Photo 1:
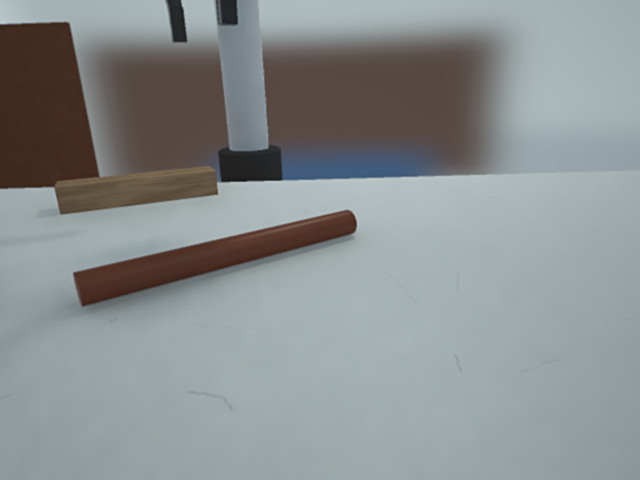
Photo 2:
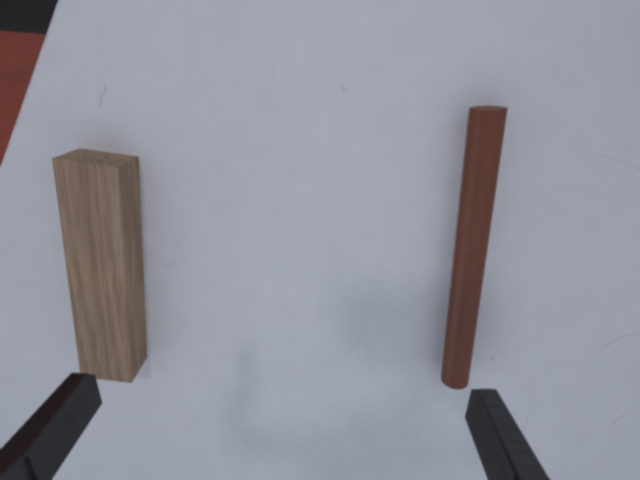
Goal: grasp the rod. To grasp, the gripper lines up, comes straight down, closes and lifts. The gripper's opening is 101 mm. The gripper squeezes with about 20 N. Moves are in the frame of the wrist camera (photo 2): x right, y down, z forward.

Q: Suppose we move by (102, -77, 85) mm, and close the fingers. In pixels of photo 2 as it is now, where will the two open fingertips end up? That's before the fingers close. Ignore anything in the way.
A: (405, 164) and (615, 171)

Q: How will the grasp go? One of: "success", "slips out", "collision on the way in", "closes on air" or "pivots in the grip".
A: closes on air

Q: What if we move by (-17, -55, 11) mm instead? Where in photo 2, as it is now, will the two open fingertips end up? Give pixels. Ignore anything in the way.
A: (61, 193) and (396, 205)

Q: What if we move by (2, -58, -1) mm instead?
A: (106, 179) and (477, 191)

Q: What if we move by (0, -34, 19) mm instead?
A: (130, 260) and (446, 271)

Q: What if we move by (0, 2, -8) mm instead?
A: (82, 406) and (478, 422)

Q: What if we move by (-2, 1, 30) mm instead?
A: (139, 360) and (430, 371)

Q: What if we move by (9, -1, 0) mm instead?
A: (133, 386) and (501, 400)
